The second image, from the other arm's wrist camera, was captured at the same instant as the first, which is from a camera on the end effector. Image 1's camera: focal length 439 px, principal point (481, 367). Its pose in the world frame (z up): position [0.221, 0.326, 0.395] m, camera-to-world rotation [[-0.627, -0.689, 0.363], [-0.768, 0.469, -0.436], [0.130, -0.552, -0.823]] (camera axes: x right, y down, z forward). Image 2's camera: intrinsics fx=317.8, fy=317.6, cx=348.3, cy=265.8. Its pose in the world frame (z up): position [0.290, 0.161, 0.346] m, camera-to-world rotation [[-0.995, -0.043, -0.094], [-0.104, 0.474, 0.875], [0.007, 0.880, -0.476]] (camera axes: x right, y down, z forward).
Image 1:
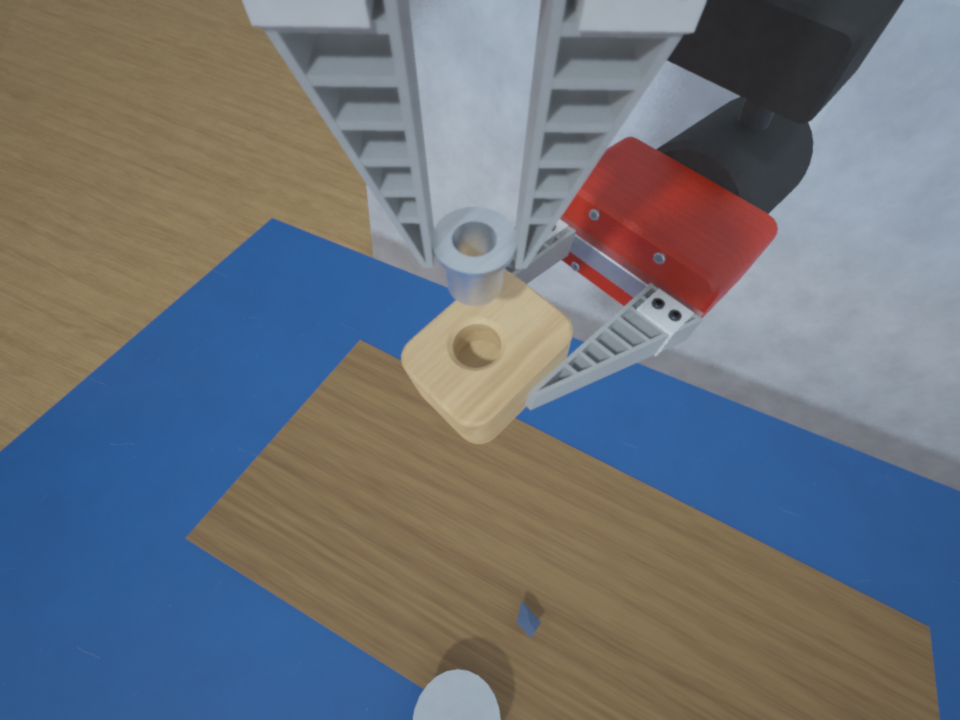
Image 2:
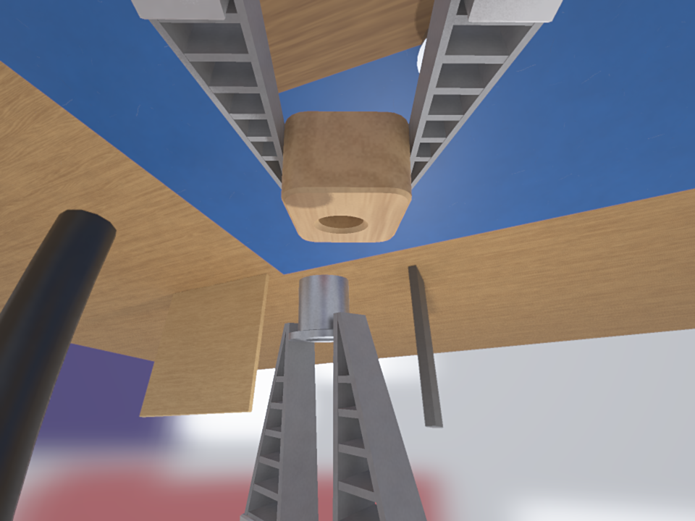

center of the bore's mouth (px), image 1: (476, 343)
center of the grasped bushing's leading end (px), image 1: (474, 282)
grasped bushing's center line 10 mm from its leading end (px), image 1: (474, 261)
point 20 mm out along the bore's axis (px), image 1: (470, 314)
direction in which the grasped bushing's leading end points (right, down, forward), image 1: [-0.01, 0.43, 0.90]
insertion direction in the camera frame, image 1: [0.08, 0.38, 0.92]
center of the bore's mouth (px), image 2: (341, 225)
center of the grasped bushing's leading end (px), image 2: (323, 281)
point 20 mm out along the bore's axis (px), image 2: (340, 277)
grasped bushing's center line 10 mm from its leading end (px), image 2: (324, 311)
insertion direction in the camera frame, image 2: [0.00, -0.98, 0.21]
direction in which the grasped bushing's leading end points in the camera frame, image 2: [-0.03, -0.95, 0.30]
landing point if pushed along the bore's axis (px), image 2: (325, 218)
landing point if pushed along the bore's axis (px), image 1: (480, 319)

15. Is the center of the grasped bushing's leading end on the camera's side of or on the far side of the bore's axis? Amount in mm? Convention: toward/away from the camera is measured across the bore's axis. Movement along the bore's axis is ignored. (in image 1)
8.9 mm to the far side

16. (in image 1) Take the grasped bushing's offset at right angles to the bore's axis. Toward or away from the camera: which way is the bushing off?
Away from the camera

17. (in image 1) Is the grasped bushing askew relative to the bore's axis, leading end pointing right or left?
left

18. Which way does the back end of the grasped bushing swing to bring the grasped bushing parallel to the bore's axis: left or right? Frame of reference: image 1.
left

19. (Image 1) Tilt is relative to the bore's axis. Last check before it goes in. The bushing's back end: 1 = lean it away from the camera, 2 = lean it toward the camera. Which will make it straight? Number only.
2

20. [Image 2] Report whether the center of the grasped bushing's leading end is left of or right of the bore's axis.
left
